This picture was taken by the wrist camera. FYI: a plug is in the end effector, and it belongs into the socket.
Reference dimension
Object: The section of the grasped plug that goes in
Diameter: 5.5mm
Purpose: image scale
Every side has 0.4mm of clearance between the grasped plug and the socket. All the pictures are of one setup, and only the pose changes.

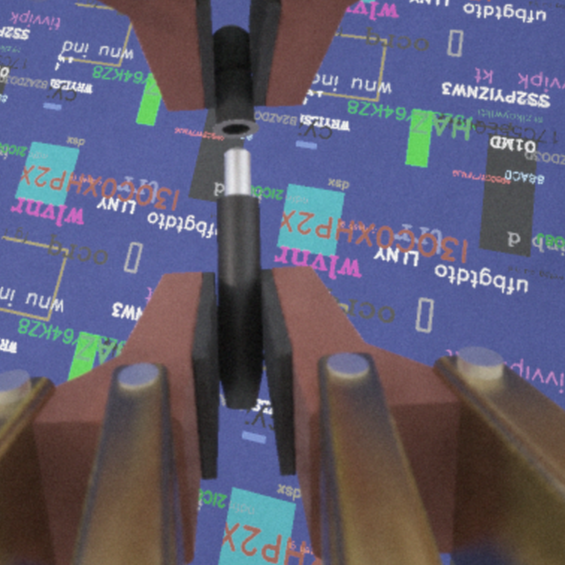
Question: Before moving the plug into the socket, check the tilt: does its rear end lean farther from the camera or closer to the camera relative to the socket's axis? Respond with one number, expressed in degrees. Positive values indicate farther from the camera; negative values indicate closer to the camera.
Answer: 0
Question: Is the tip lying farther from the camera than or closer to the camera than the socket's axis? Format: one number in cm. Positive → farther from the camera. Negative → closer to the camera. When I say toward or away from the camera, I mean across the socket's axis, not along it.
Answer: -0.1
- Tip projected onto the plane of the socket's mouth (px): [235, 126]
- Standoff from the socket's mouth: 0.5 cm

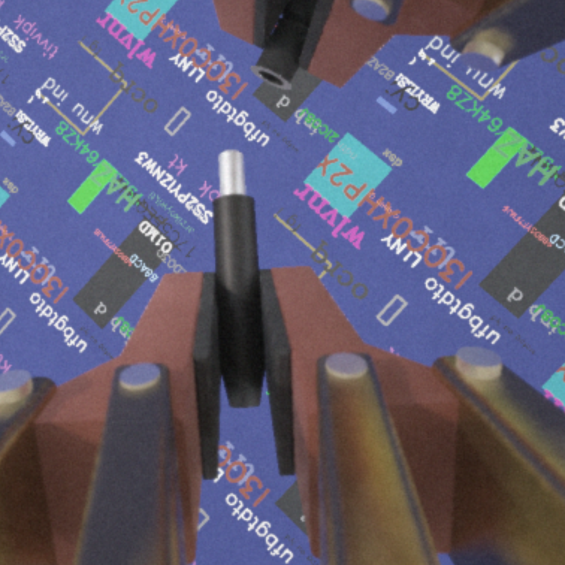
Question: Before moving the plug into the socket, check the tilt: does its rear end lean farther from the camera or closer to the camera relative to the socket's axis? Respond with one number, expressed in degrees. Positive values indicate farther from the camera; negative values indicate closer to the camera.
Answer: -21
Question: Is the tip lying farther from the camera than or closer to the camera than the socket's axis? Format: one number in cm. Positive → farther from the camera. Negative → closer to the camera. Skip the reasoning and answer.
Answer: -0.2
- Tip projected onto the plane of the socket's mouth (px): [270, 74]
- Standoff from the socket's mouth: 1.9 cm
